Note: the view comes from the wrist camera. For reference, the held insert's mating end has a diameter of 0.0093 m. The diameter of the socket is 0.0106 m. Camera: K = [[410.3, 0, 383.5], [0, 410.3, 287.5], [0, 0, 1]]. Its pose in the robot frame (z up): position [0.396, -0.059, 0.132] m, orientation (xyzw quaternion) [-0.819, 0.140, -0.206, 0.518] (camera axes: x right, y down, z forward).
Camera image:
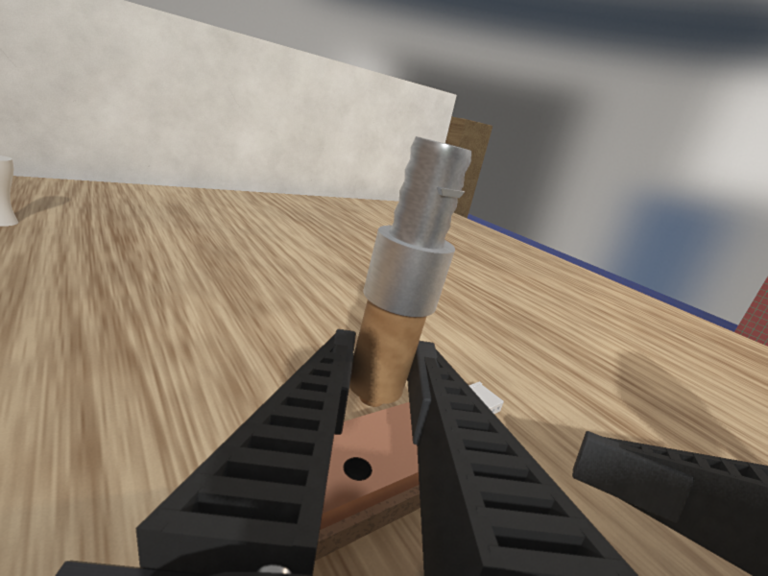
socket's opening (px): (357, 468)
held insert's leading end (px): (371, 398)
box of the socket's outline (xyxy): [343, 457, 372, 480]
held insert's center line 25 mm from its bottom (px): (388, 338)
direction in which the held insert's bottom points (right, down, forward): [-0.24, 0.90, 0.37]
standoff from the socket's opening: 24.1 mm
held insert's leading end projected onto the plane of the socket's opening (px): (359, 450)

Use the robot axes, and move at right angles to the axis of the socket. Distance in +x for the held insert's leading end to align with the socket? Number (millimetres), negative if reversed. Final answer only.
-4.2

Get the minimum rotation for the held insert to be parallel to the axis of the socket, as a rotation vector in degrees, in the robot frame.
[-1, -3, 0]

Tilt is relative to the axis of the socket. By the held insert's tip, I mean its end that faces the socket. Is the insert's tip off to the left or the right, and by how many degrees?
The left, 3°

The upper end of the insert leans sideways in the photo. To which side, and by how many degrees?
Right, 3°

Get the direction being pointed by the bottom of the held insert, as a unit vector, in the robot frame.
[-0.05, 0.01, -1.00]

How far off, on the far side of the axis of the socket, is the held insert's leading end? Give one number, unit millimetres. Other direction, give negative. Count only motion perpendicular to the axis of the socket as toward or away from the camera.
8.8

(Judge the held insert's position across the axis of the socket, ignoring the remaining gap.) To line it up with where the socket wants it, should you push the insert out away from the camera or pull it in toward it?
Pull in

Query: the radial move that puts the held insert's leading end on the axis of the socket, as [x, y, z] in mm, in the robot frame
[-4.2, -7.8, 0.0]
